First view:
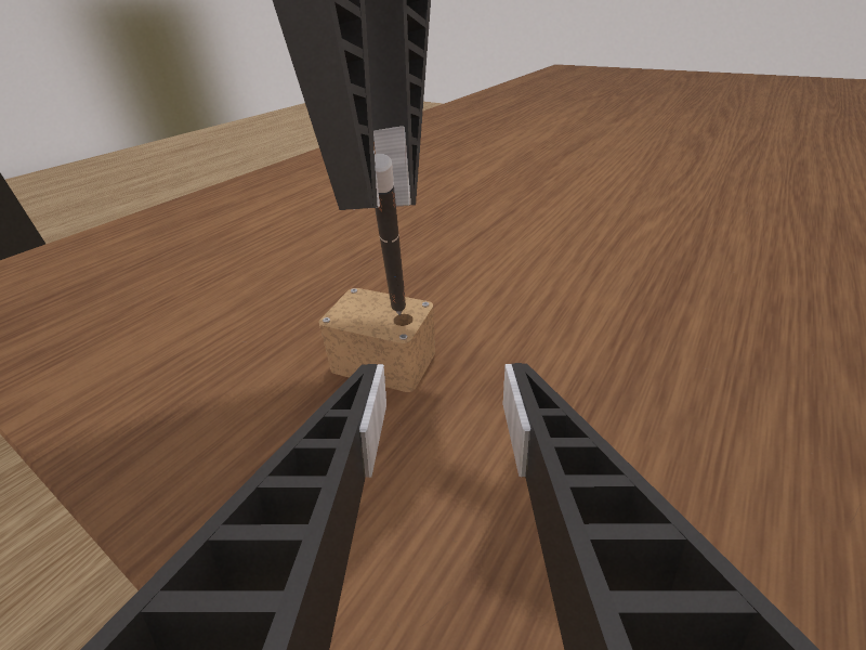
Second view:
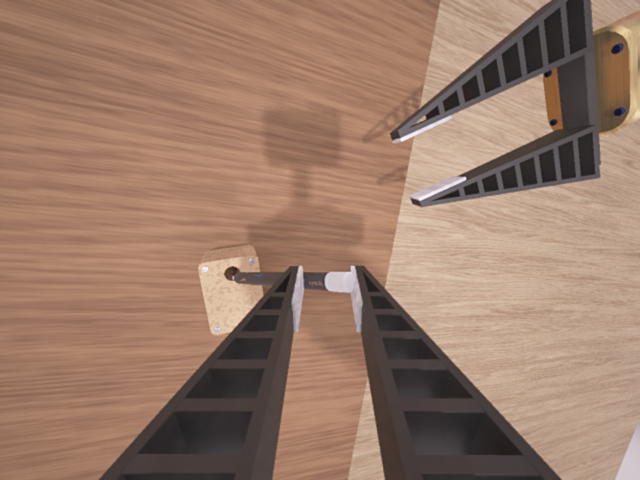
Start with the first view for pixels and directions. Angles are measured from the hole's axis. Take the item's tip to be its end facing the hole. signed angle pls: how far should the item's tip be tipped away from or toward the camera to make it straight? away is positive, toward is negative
-28°
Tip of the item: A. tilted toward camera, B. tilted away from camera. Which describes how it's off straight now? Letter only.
B
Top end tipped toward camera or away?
toward
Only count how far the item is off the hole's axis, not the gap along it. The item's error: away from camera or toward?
Away from the camera.
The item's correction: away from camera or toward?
Toward the camera.
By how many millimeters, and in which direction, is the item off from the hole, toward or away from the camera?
2 mm away from the camera
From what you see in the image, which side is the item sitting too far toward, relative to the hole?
The left
